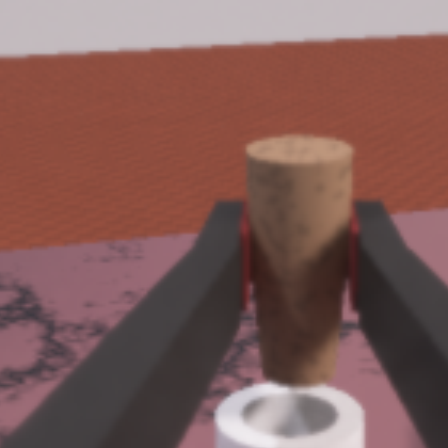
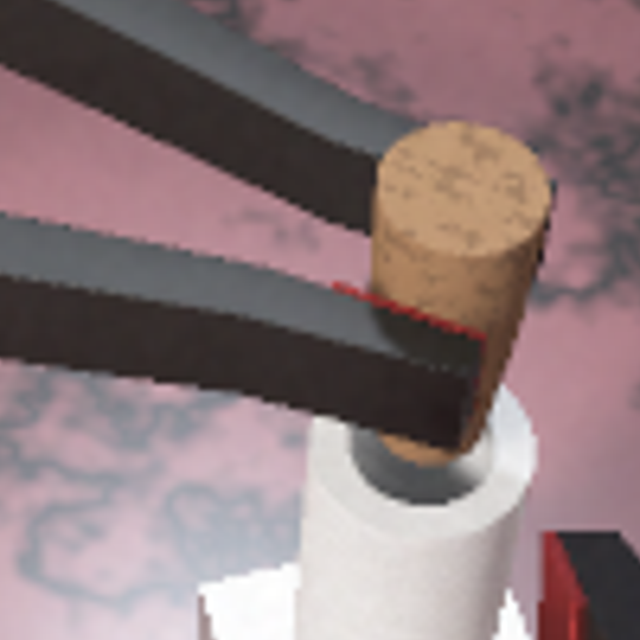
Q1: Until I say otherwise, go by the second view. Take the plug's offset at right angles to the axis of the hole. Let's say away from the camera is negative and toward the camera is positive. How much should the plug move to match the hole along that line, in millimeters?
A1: -1.5 mm
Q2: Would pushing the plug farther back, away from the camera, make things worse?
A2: No
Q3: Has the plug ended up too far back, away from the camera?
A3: No
